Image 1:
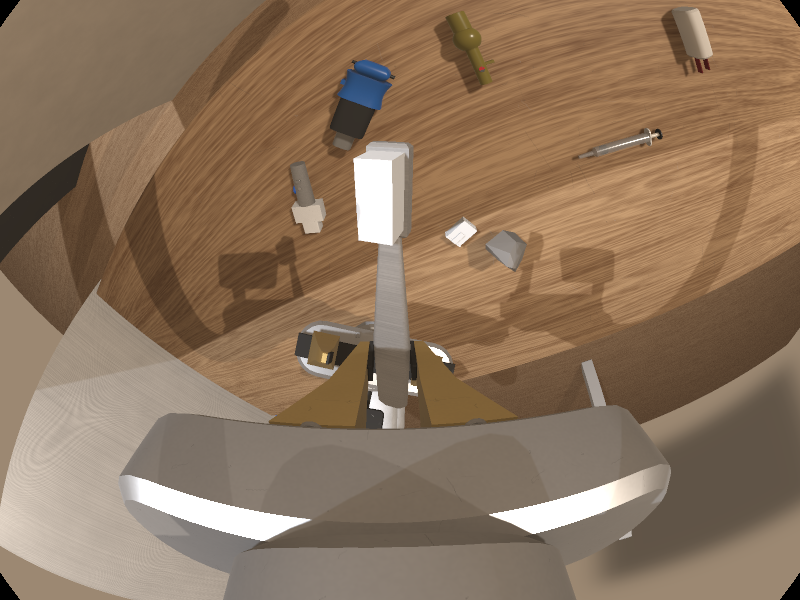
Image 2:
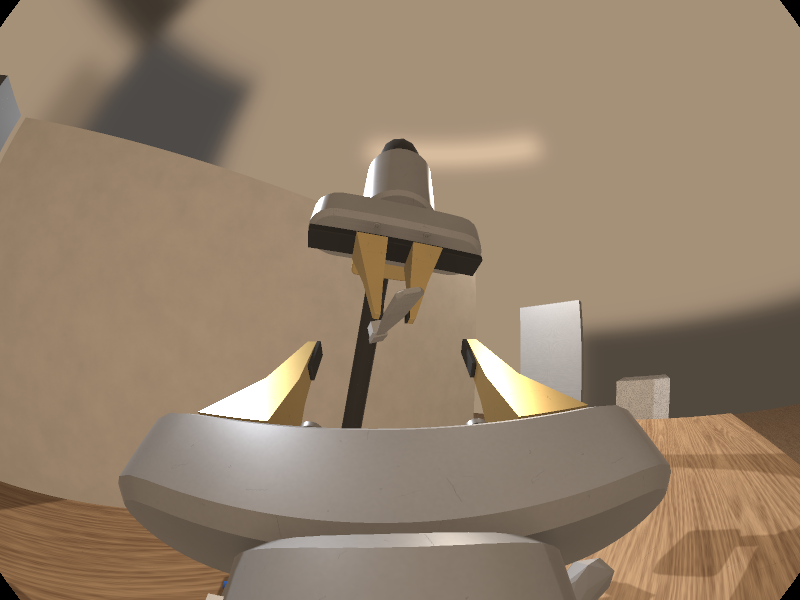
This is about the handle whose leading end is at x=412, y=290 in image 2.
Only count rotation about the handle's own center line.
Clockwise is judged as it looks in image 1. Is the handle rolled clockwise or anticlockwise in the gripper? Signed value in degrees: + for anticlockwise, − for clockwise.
-20

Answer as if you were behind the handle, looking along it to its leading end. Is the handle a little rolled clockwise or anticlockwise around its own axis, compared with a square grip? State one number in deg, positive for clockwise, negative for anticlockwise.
20

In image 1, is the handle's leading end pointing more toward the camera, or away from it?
Away

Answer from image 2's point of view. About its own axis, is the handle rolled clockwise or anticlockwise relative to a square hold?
Anticlockwise

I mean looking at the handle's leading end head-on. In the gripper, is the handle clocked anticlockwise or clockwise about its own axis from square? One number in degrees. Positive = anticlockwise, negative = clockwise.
20

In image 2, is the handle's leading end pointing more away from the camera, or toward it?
Toward
